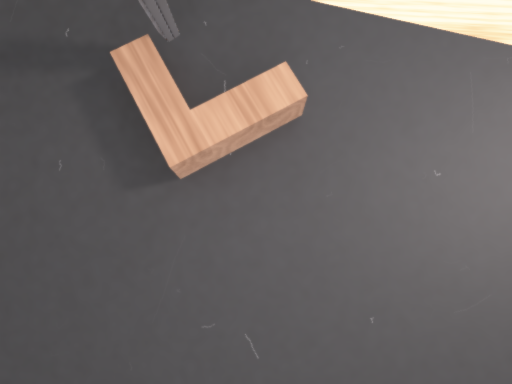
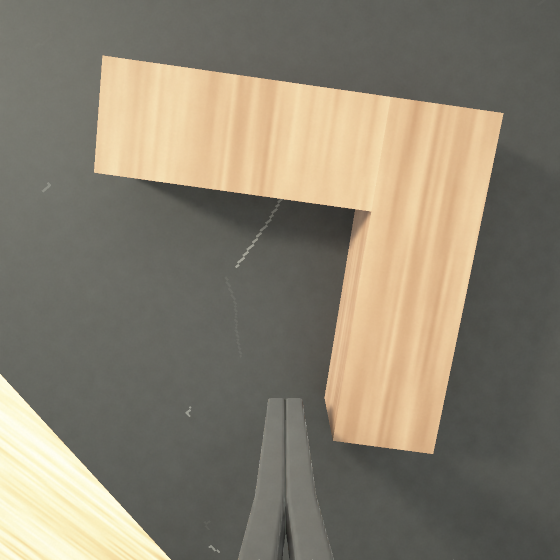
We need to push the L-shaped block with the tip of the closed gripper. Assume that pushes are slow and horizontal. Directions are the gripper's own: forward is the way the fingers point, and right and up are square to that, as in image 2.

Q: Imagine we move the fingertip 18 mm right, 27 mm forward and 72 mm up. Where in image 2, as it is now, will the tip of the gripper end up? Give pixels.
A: [361, 110]

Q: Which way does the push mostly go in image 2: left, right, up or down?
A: up

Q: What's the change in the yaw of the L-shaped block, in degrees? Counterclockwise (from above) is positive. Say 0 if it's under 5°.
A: 0
